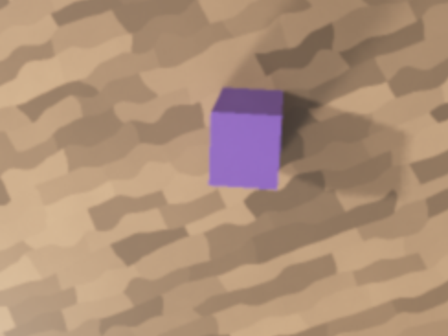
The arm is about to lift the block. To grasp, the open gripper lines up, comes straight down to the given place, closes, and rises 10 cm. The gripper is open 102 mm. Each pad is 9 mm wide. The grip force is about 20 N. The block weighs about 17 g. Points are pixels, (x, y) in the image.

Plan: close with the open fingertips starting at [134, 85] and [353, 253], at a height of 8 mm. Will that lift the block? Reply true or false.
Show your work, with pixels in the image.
Way in: clear.
The fingers overlap it by 26 mm from their tips.
They only catch its edge, so the first finger pushes it aside.
Answer: false
